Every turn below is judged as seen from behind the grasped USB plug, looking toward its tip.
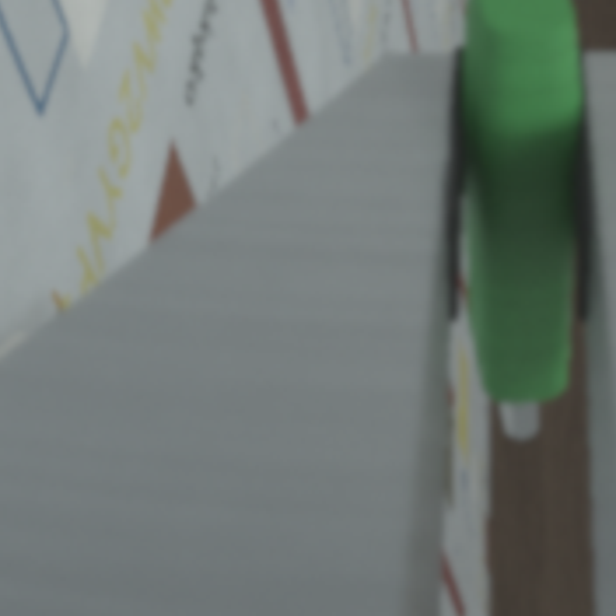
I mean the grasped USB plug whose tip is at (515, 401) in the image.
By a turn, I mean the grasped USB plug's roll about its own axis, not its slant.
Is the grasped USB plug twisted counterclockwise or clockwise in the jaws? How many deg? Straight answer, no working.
counterclockwise, 9.5 degrees
